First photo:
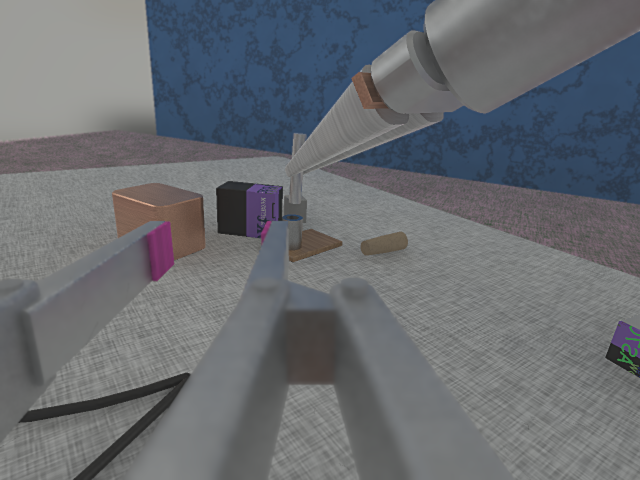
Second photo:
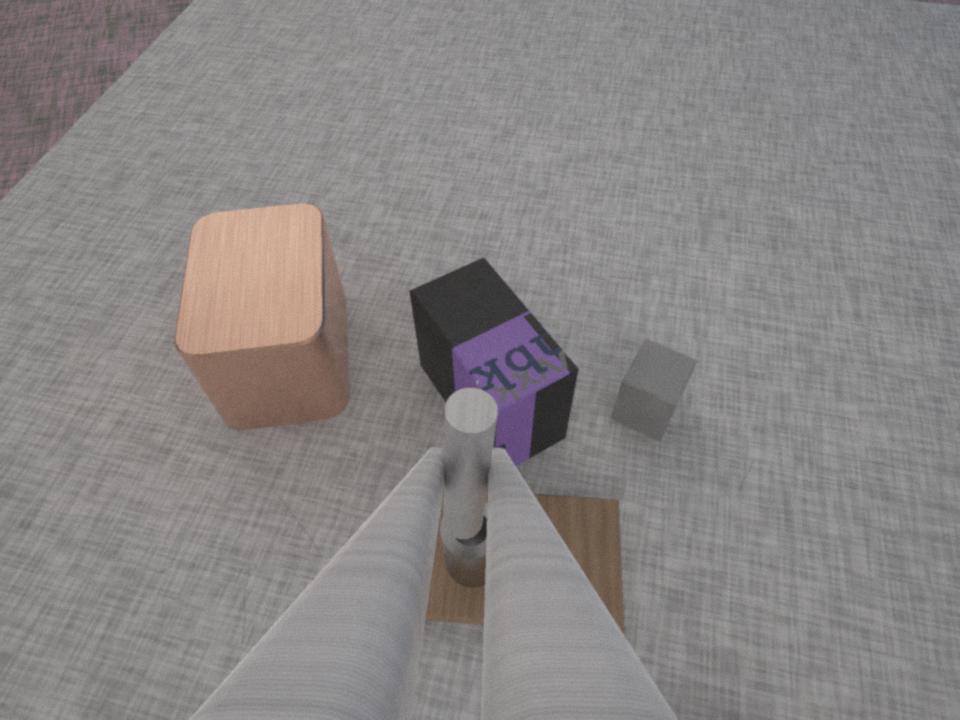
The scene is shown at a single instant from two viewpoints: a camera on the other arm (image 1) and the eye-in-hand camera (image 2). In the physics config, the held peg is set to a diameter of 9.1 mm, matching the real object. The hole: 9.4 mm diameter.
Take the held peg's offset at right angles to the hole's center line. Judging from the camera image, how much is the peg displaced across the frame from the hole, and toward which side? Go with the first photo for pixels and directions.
1.2 mm toward the right
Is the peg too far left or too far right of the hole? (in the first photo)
right
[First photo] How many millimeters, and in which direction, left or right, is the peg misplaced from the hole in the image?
1.2 mm, right
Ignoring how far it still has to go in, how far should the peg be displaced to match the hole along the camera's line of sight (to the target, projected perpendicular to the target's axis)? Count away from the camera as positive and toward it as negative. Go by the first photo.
+3.3 mm
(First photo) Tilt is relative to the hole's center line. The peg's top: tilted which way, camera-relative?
Away from the camera.
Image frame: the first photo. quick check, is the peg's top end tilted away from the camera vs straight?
yes
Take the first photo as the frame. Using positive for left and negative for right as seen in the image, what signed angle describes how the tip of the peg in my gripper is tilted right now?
2°
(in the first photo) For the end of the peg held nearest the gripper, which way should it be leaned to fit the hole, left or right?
left
